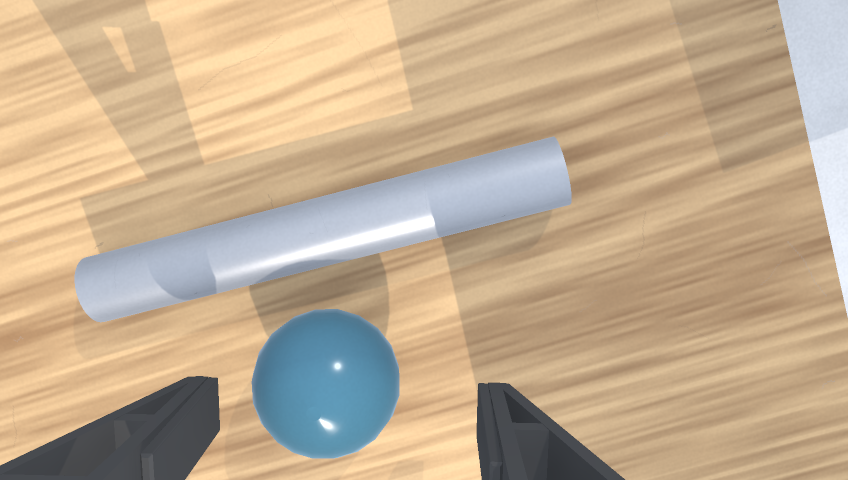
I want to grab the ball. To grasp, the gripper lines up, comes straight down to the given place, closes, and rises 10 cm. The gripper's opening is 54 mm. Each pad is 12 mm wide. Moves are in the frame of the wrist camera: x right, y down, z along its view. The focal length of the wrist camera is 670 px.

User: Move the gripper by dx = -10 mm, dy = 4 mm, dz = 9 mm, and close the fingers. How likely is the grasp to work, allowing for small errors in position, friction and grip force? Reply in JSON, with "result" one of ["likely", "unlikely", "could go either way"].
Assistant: {"result": "could go either way"}
